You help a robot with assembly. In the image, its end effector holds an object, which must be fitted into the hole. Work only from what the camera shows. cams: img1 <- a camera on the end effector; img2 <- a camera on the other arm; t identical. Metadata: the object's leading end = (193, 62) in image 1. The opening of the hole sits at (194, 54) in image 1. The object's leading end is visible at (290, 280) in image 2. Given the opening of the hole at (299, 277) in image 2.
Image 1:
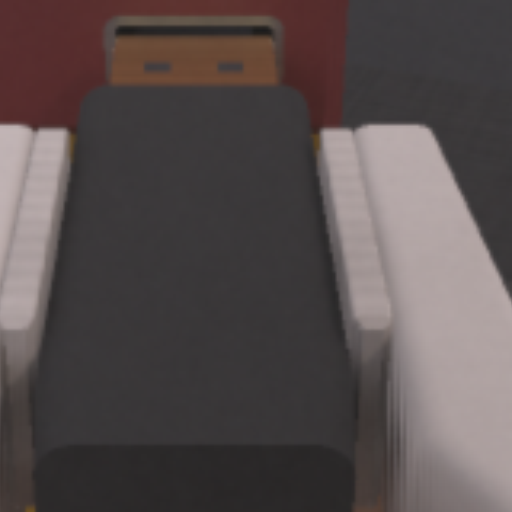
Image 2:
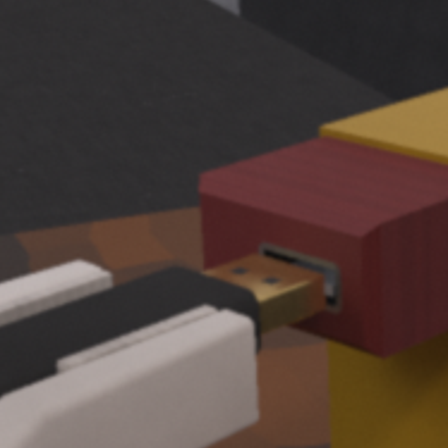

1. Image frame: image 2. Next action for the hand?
It's lined up and straight, so guide it straight in.

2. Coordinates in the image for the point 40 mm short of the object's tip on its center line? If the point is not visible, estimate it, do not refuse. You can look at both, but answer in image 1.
(194, 392)

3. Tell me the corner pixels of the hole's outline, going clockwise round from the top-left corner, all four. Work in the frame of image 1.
(114, 25), (273, 25), (271, 81), (116, 81)

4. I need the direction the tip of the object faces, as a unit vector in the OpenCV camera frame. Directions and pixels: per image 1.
[0.00, -0.47, 0.89]

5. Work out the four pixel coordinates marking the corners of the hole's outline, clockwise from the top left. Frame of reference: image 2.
(263, 248), (335, 269), (336, 307), (264, 284)

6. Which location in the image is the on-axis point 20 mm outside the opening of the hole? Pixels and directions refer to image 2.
(174, 324)

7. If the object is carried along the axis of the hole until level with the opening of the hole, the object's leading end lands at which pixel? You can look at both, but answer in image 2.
(299, 277)

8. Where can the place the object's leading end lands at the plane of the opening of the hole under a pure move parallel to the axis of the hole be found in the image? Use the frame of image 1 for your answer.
(193, 54)

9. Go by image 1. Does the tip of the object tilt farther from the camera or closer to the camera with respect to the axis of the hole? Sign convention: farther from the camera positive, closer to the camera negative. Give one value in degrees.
0
